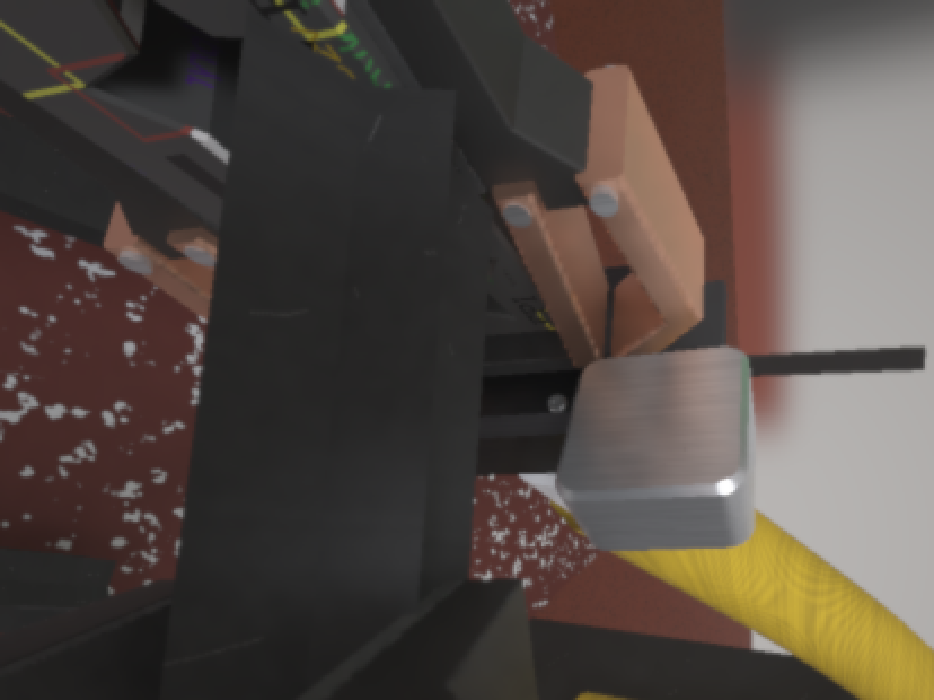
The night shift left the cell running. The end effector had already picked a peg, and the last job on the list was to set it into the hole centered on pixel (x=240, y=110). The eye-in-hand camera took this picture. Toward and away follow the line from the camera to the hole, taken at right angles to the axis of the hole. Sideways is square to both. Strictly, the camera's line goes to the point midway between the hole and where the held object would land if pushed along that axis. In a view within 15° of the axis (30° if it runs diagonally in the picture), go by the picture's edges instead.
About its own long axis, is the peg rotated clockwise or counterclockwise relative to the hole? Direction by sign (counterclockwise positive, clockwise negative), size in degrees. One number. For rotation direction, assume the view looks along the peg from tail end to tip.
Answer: 0
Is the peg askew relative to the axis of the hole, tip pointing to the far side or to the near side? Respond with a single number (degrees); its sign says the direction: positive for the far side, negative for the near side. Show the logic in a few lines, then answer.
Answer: If it were straight, the peg would be seen about 52° from end-on
It's seen about 52° from end-on
Its tail end leans 52 - 52 = 0°
Answer: 0
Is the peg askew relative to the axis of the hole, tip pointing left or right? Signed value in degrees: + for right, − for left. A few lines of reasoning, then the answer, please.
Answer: Tip at (371, 144)
50 mm back along its center line: (338, 498)
If it were straight, that would be at (343, 498)
The difference has a component of 4.6 px left
At about 9.32 px/mm, that's 4.6 / 9.32 = 0.5 mm
Its tail end leans asin(0.5 / 50) = 1° that way, so its tip points right
Answer: 1
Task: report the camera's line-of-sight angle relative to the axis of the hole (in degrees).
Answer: 53
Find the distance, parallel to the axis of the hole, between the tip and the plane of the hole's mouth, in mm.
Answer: 3.1 mm
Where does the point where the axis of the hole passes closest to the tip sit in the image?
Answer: (238, 131)
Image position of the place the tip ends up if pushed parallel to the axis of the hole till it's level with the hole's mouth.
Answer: (373, 124)
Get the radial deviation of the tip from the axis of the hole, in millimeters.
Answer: 16.9
